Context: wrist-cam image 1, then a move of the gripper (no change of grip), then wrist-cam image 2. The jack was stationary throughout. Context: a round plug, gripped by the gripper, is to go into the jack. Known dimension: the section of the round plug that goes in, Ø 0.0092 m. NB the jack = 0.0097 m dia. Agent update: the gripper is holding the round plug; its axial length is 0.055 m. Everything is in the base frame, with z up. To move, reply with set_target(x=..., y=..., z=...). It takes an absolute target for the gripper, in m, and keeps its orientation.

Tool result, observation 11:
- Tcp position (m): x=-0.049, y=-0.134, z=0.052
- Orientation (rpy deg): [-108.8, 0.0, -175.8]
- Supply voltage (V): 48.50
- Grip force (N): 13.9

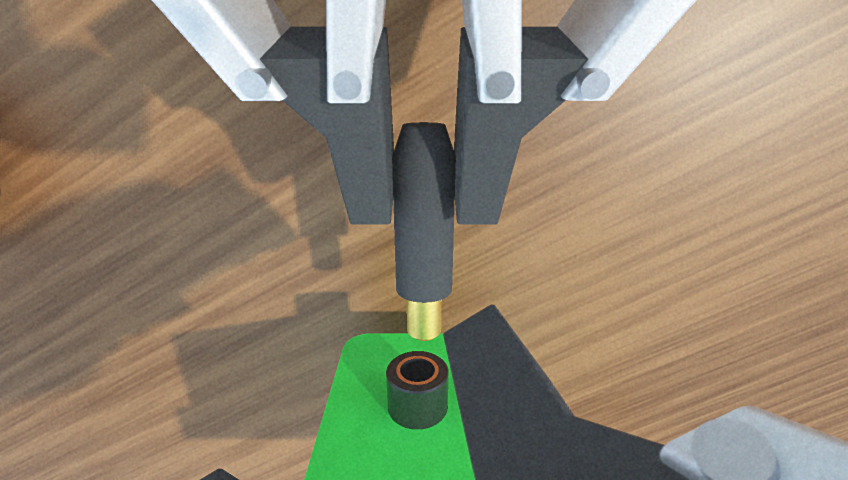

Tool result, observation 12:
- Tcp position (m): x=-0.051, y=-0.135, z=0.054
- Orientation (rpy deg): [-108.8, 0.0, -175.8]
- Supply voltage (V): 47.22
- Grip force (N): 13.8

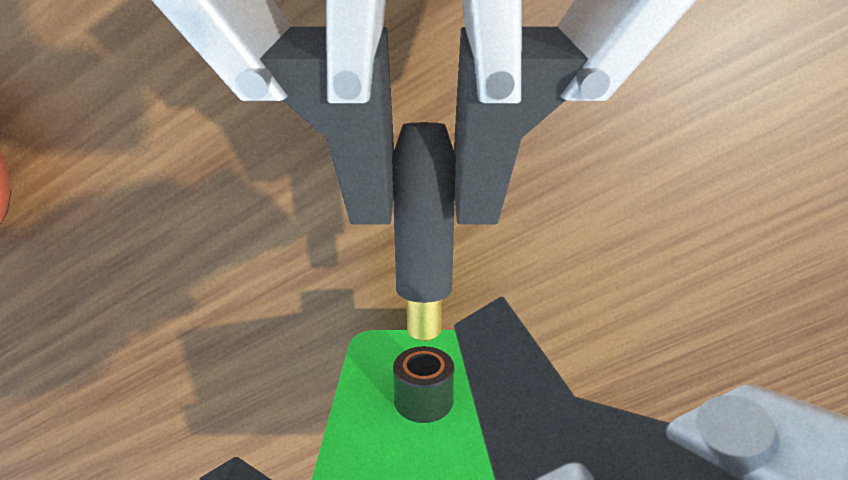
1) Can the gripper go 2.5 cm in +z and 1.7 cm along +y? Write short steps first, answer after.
Now at x=-0.051, y=-0.135, z=0.054
Move by x=0.000, y=0.017, z=0.025
x: -0.051 + 0.000 = -0.051
y: -0.135 + 0.017 = -0.118
z: 0.054 + 0.025 = 0.079
=> set_target(x=-0.051, y=-0.118, z=0.079)
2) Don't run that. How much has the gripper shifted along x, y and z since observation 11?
x=-0.002, y=-0.001, z=0.002
